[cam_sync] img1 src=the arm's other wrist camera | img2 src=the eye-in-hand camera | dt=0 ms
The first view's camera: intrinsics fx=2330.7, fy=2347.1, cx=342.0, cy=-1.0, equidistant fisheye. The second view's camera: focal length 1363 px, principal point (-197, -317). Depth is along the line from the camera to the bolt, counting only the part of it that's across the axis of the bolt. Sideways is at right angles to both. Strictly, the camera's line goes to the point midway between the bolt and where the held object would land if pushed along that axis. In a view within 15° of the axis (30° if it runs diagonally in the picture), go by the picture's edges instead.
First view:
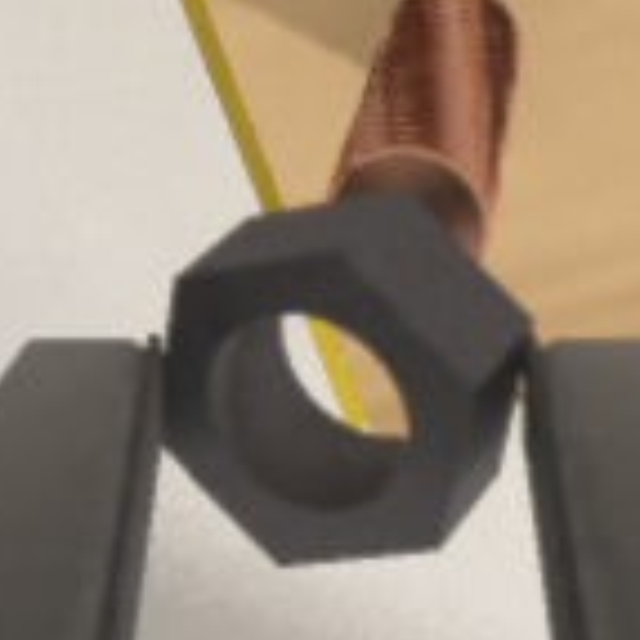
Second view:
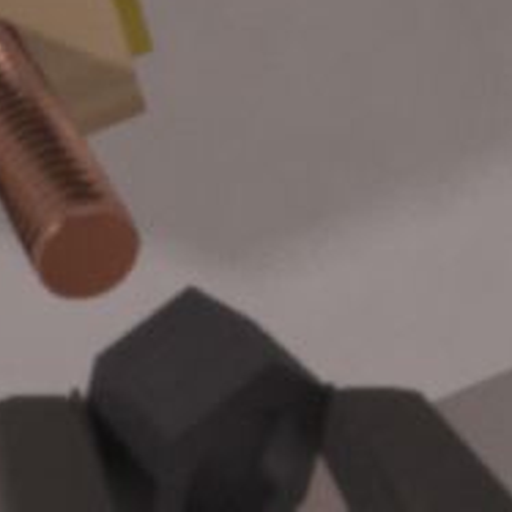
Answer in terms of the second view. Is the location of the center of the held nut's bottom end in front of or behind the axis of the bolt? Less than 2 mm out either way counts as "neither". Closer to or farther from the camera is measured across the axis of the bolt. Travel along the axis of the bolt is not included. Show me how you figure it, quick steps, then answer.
The second view: leading end at (160, 388), bolt at (89, 256)
The first view: leading end at (375, 343), bolt at (405, 227)
Let g be the gap along the axis, d the offset away from the second view's camera, and s the offset to the right in the second view
s ≈ 0.0 mm
In the second view it looks 10.3 mm out along the axis: 0.7 g + 0.71 d = 10.3
In the first view it looks 6.1 mm out along the axis: 0.41 g - 0.69 d + 0.59 s = 6.1
Solving: g = 14.8 mm, d = -0.1 mm
So: neither
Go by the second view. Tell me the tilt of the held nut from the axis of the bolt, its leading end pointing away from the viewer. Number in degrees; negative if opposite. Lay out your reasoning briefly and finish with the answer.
If it were straight, the held nut would be seen about 50° from end-on
It's seen about 59° from end-on
Its rear end leans 59 - 50 = 9° away from the viewer, so its leading end points toward the viewer
So: -9
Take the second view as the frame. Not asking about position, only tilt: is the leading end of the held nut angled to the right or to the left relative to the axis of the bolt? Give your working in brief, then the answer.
Leading end at (160, 388)
10 mm back along its center line: (257, 489)
If it were straight, that would be at (222, 500)
The difference has a component of 36.5 px to the right
At about 14.44 px/mm, that's 36.5 / 14.44 = 2.5 mm
Its rear end leans asin(2.5 / 10) = 14° that way, so its leading end points to the left
So: Left
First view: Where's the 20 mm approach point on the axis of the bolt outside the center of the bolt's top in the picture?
(362, 389)
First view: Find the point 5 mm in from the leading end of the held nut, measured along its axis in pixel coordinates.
(336, 384)
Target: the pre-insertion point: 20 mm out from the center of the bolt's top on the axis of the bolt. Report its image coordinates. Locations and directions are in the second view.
(191, 445)
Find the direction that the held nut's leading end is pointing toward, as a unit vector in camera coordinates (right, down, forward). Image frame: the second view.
[-0.45, -0.26, 0.85]
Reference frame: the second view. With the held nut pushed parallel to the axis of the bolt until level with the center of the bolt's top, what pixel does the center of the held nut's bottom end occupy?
(88, 255)
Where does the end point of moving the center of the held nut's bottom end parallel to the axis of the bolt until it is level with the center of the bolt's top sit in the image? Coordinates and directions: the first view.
(406, 228)
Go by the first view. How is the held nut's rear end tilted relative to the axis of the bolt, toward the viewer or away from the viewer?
Away
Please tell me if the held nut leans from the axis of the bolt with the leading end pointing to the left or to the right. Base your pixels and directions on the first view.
Right
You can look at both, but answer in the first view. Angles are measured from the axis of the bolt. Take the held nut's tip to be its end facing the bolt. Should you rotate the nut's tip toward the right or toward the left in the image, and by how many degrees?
Toward the left, 16°
